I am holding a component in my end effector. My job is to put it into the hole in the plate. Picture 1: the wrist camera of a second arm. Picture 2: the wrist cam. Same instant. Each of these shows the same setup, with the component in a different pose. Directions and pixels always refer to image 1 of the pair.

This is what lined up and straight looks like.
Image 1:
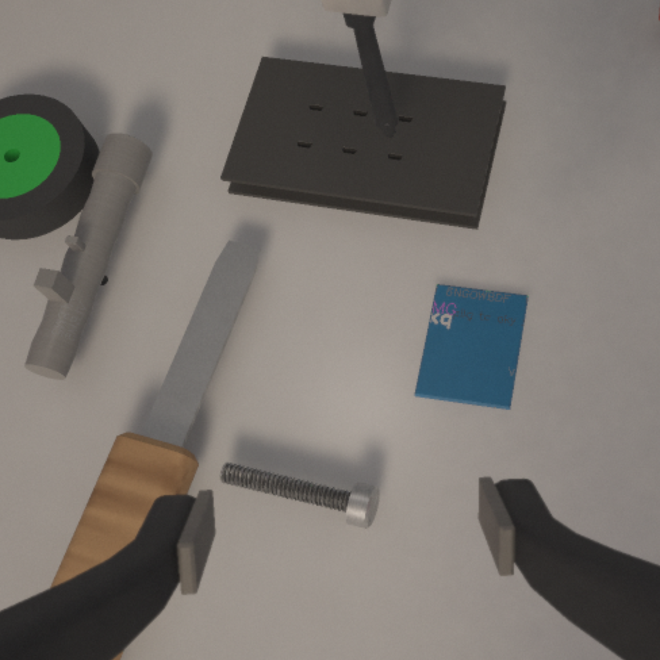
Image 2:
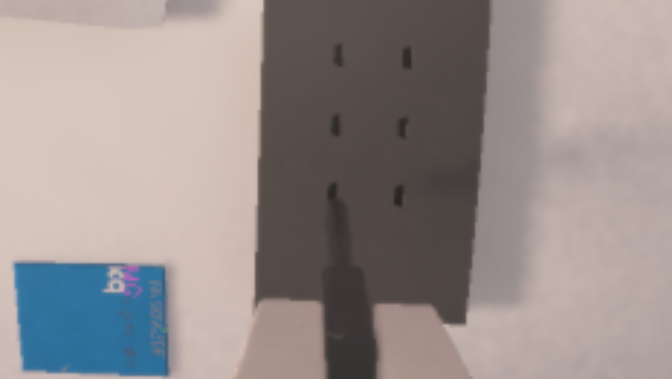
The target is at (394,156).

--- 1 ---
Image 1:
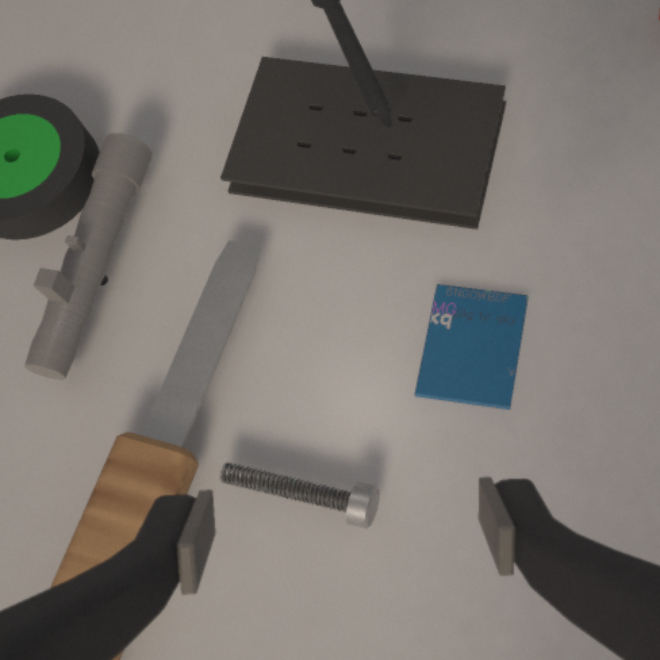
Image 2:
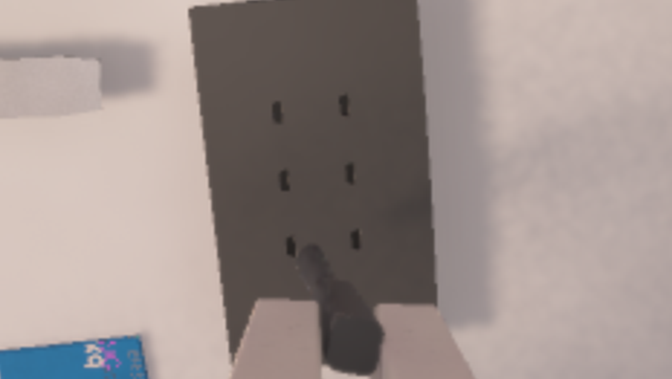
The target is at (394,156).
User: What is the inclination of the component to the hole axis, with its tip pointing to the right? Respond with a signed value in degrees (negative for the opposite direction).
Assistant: 8

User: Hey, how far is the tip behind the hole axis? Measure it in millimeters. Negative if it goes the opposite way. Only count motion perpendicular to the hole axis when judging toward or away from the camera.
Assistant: 3.3
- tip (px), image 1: (388,126)
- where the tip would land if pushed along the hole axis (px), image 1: (393,147)
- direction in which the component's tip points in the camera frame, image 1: [0.24, 0.42, 0.87]

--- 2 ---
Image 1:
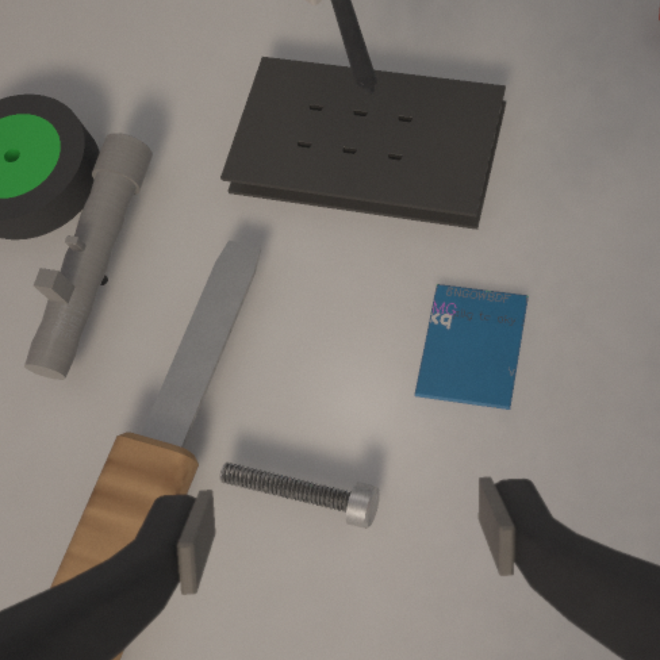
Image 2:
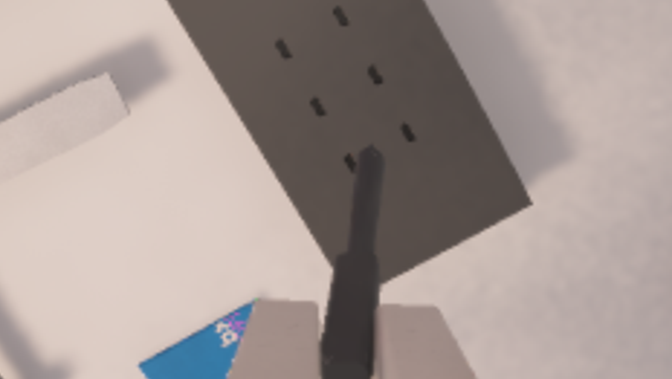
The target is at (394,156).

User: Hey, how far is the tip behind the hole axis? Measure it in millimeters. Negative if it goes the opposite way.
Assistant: 9.1
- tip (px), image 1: (369,92)
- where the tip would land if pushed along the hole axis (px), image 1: (380,134)
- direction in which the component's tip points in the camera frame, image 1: [0.07, 0.23, 0.97]
